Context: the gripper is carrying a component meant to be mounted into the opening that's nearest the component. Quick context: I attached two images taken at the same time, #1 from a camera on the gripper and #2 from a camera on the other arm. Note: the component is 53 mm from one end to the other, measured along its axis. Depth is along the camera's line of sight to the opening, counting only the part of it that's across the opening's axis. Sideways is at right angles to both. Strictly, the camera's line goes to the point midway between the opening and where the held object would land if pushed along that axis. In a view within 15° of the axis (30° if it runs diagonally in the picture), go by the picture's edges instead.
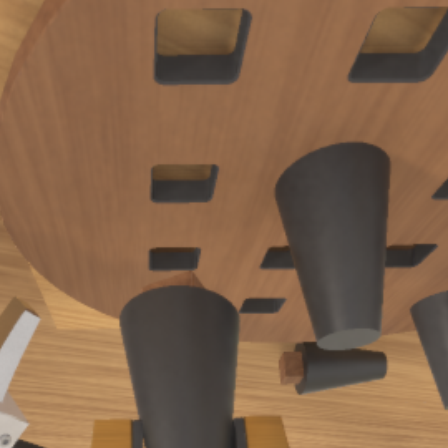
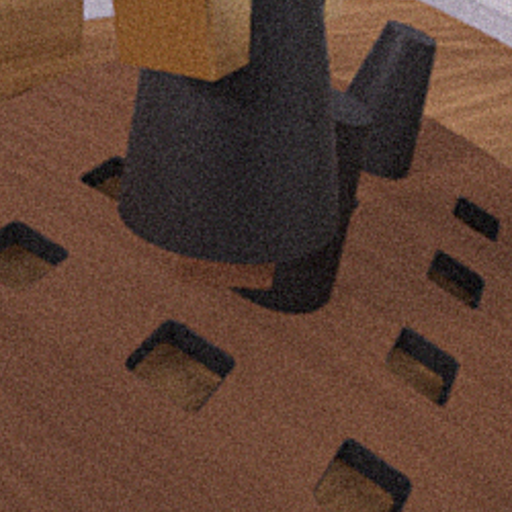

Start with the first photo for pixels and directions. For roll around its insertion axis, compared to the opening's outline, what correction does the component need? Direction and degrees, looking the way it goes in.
Clockwise 28°

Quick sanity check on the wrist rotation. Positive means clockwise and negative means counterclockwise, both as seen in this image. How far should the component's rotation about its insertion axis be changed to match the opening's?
28°

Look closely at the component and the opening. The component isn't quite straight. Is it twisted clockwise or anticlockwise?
anticlockwise

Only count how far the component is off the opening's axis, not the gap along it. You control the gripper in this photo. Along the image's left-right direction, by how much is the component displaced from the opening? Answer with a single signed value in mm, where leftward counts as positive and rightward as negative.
+2.4 mm

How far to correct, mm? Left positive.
-2.4 mm

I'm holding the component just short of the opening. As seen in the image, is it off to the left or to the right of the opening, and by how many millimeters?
To the left, 2.4 mm

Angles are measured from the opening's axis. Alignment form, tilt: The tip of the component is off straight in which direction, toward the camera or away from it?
The tip is off straight by 13° away from the camera.

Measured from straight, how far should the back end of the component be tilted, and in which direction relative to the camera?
13°, away from the camera

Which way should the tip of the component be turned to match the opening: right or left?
Right

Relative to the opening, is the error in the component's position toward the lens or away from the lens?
Away from the lens

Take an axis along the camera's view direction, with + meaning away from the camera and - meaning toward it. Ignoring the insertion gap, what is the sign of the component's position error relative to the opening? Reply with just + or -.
+
